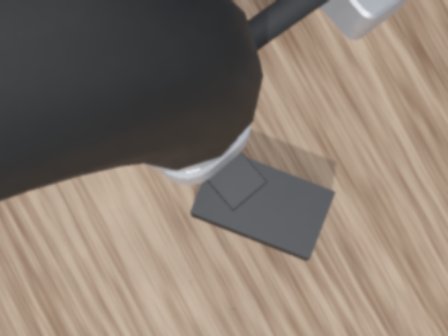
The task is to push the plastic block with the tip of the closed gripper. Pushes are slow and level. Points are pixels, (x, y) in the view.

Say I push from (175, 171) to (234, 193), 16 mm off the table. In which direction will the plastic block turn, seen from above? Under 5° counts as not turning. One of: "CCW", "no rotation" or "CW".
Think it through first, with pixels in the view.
In the view, it goes mostly right.
The center of mass is at (262, 204).
The push's line passes through the center of mass.
Pushing right, through the center of mass, slides it with almost no turn.
Answer: no rotation
